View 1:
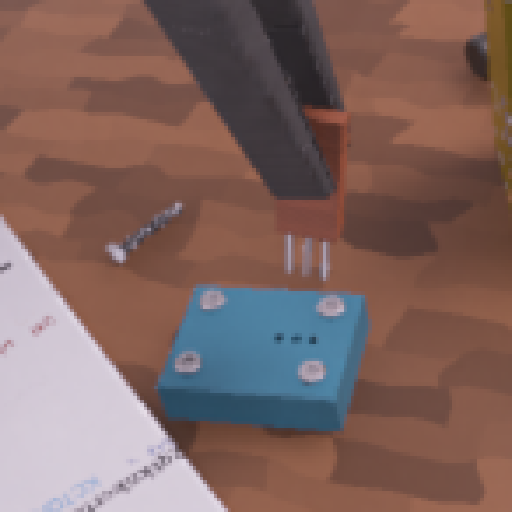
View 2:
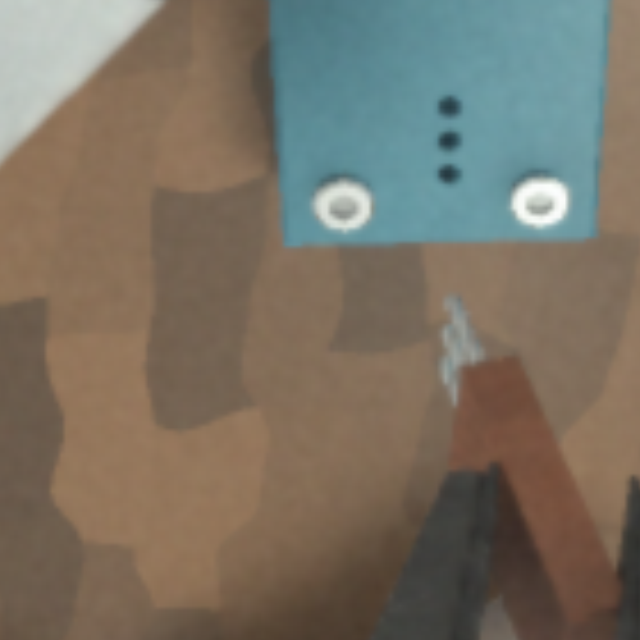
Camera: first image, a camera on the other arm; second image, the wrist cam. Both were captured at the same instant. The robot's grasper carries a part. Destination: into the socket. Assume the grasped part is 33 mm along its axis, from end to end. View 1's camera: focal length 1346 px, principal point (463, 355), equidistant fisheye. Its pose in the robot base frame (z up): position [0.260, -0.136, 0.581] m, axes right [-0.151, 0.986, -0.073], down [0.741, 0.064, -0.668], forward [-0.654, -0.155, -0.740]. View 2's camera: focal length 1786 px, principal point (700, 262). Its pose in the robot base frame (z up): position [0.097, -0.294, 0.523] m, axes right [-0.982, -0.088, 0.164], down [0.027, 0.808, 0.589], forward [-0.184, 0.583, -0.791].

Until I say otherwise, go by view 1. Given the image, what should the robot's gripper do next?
Tilt the part's tail end 13° left and 10° closer to the camera, pivoting on its tip. Turn it 3° counterclockwise, as seen from its tail end. Move the part 4.9 mm left and 3.2 mm farther from the camera. Then push it straight in.
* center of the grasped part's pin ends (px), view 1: (306, 273)
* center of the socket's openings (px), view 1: (295, 338)
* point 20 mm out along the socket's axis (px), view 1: (278, 265)
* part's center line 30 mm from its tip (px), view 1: (313, 127)
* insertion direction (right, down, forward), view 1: [0.07, 0.67, 0.74]
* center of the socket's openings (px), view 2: (449, 141)
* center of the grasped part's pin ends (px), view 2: (448, 331)
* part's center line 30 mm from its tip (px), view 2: (574, 630)
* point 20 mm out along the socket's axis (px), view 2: (462, 278)
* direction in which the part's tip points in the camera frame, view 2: [-0.38, -0.67, 0.63]
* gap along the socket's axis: 19.4 mm
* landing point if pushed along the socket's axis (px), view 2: (437, 196)
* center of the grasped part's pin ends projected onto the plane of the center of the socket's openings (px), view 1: (322, 344)

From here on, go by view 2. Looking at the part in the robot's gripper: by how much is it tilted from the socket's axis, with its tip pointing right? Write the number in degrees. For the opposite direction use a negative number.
-13

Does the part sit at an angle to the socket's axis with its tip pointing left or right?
left

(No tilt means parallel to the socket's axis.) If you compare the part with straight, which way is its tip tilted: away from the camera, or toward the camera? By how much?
Toward the camera, 9 degrees

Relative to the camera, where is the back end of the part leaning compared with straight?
Away from the camera
